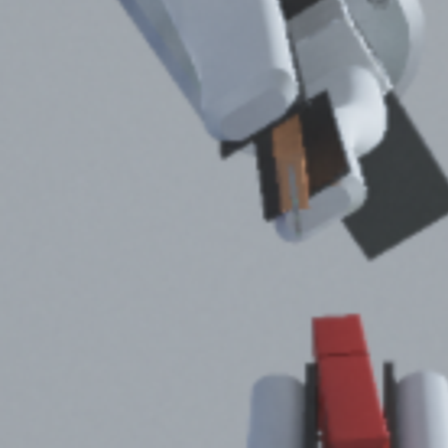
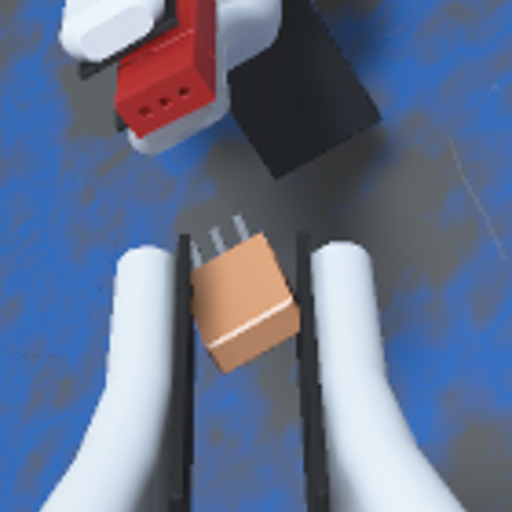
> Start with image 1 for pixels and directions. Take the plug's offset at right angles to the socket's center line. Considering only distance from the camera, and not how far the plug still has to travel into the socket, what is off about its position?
It is too close to the camera
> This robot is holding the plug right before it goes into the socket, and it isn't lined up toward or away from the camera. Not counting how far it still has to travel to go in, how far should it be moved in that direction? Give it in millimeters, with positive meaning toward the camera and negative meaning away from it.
-5 mm
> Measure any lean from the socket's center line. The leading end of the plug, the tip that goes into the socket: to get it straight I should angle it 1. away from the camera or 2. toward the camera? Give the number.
2
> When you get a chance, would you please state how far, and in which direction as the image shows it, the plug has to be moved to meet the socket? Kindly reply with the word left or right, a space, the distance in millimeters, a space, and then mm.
right 2 mm
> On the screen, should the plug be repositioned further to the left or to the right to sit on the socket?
It should be repositioned further to the right.
